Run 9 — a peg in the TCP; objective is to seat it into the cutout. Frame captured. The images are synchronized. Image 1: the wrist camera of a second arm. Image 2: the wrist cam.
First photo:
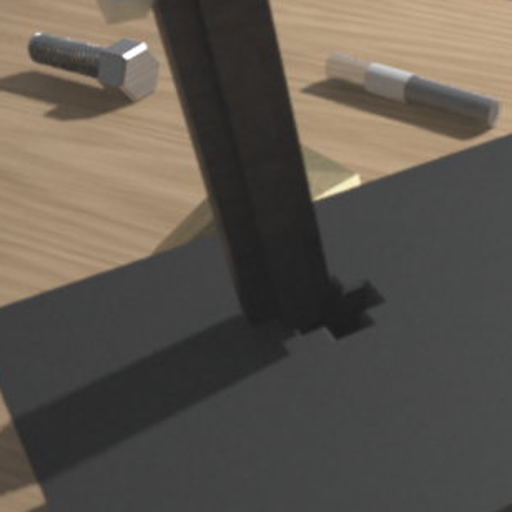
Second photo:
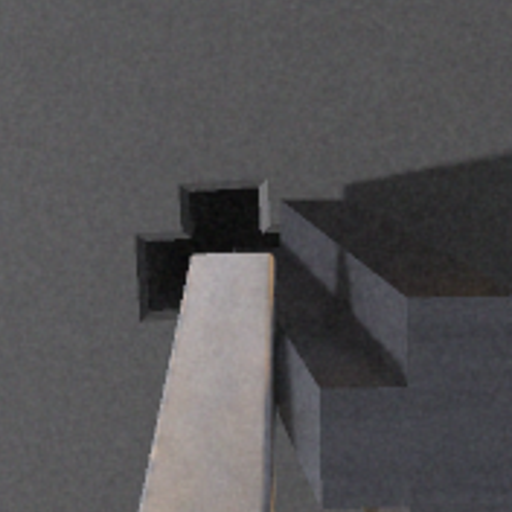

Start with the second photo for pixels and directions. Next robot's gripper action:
Tilt the peg's tail end 3 degrees left, pivoting on its tip. Twist it 3 degrees counterclockwise, as seen from its tail end. Move the peg 7.3 mm left. Then guide it straight in.
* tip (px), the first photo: [287, 301]
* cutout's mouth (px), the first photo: [333, 306]
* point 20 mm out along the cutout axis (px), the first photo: [318, 207]
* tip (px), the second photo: [313, 279]
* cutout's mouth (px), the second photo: [228, 271]
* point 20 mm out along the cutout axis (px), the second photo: [225, 300]
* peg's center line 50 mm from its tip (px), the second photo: [383, 354]
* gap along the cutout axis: 4.0 mm
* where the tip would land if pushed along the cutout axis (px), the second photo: [312, 274]
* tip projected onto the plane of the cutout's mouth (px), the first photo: [290, 320]
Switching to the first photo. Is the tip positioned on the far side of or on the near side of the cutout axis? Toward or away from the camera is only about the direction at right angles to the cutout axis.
near side
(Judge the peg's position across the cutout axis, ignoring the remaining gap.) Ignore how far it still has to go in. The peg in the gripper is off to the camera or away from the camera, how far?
To the camera, 1.7 mm.
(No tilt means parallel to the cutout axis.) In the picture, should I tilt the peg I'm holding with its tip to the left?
Yes
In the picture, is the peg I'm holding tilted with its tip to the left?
No
